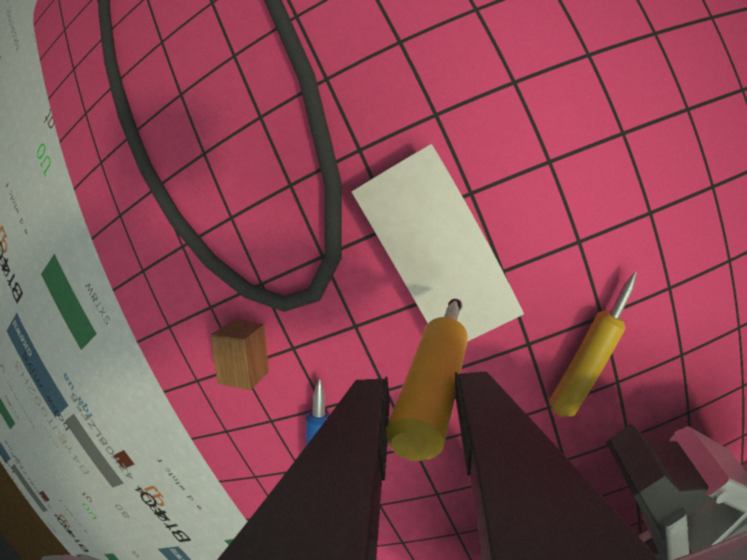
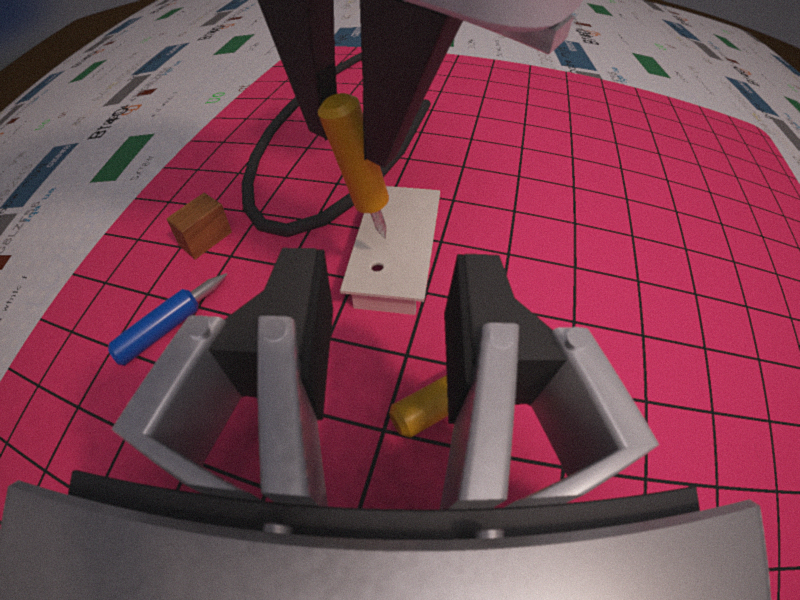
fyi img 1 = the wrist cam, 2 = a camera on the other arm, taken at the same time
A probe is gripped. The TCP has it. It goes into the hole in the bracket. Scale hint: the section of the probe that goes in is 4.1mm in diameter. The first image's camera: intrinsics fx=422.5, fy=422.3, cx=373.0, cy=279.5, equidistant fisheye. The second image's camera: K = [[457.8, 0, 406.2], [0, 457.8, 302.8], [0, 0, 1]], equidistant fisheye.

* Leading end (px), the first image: (455,301)
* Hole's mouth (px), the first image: (454,305)
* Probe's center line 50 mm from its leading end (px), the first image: (423,409)
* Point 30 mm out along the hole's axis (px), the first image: (450,338)
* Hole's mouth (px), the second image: (377,266)
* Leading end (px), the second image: (385,238)
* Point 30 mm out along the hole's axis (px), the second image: (372,206)
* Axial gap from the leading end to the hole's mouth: 12 mm
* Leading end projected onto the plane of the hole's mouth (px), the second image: (386,259)
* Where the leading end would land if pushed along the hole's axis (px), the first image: (456,291)
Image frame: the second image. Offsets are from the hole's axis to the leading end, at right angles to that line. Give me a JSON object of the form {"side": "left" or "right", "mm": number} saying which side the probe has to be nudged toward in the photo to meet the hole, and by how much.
{"side": "left", "mm": 4}
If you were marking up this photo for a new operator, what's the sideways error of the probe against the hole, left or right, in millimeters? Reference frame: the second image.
Right, 4 mm
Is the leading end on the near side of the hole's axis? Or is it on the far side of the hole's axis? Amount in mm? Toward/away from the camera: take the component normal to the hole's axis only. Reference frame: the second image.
Far side, 3 mm
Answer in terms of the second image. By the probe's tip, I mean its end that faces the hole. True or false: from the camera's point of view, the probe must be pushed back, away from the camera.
False
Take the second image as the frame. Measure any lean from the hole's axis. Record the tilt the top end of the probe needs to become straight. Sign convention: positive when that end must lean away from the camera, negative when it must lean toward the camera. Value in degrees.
5°
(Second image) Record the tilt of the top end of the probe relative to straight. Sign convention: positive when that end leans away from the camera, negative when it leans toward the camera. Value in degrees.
-5°
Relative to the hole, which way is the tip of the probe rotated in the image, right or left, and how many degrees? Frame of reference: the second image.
Right, 11 degrees
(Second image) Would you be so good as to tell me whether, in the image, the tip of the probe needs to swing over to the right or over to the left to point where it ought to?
It needs to swing 11° over to the left.
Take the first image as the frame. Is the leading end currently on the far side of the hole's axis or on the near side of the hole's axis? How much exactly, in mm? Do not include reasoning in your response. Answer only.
Near side, 5 mm
